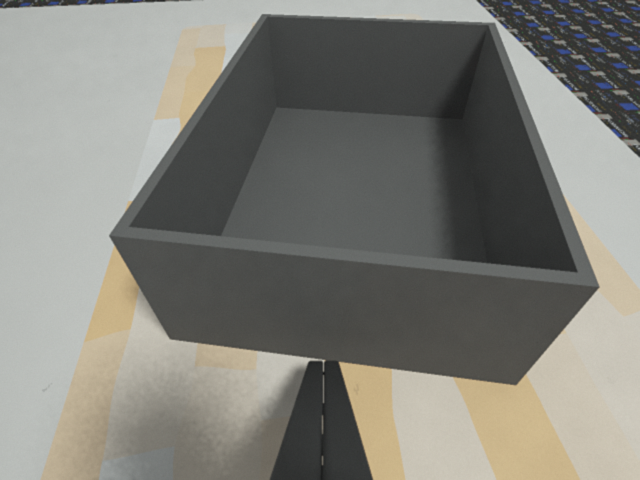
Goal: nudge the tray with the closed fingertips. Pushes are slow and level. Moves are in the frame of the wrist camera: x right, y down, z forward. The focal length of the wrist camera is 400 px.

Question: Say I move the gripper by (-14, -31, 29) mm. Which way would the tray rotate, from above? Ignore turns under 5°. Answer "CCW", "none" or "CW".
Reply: CW

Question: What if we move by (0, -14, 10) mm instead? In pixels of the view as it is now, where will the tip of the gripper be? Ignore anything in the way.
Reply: (323, 315)

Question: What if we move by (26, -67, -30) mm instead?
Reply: (427, 138)

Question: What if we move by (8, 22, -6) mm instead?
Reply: (348, 440)
